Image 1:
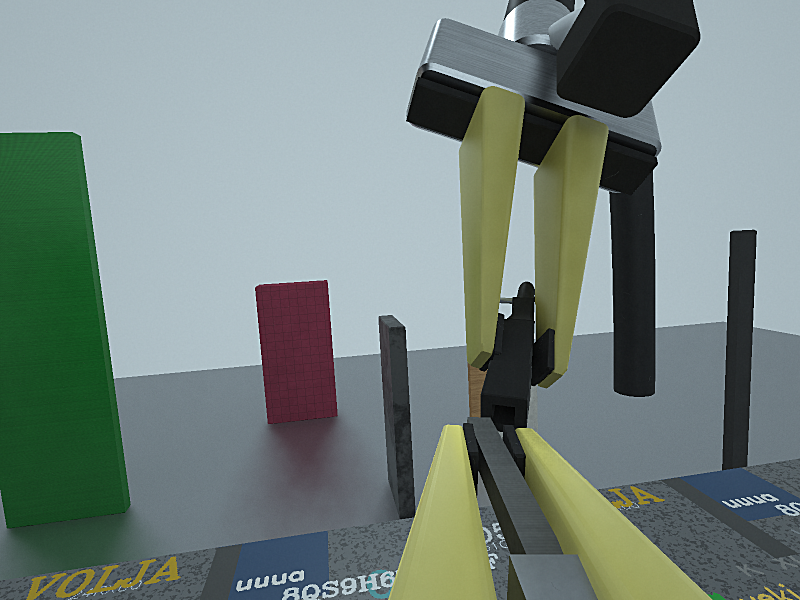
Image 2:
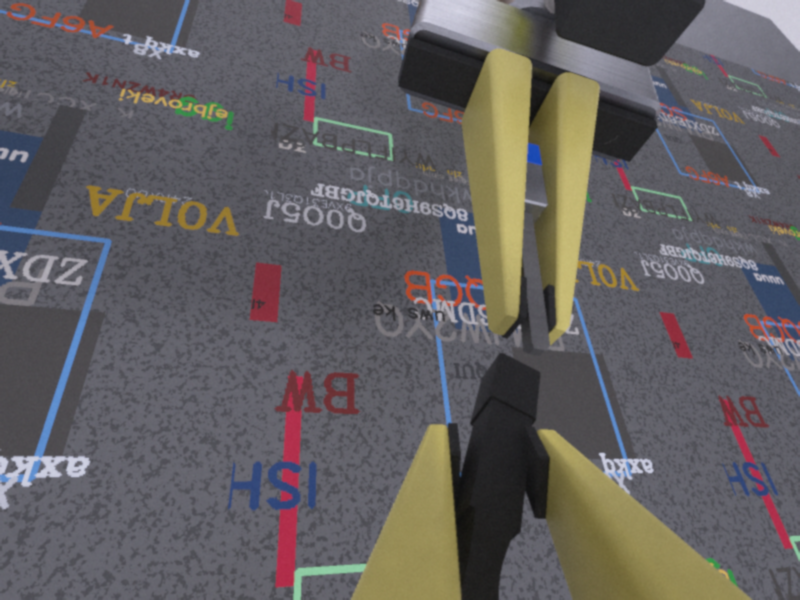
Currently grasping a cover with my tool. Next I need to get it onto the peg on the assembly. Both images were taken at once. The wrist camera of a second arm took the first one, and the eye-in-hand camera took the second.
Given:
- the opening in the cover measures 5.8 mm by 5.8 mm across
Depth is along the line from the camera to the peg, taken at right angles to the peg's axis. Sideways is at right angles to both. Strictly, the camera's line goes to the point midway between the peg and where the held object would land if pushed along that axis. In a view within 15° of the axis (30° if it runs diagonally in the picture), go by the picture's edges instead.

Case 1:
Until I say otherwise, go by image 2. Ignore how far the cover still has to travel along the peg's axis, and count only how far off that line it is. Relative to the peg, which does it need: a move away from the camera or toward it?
away

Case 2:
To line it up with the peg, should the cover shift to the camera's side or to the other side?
the other side

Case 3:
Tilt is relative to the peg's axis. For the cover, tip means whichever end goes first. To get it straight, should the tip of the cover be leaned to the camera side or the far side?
Lean it 24.6° to the camera side.

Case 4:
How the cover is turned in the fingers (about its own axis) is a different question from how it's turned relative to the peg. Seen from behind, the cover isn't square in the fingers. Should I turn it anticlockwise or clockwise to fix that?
anticlockwise

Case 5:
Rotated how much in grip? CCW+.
-21.9°

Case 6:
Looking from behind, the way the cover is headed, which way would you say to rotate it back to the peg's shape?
Counterclockwise.

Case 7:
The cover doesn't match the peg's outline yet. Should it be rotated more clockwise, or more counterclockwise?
It should be rotated more counterclockwise.

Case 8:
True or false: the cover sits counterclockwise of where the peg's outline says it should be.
False.

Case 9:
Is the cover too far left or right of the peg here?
left

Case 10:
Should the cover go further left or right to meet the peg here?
right

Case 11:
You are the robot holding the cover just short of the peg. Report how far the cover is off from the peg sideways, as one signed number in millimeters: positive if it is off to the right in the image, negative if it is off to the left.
-7 mm

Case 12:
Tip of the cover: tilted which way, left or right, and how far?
8.4° to the right
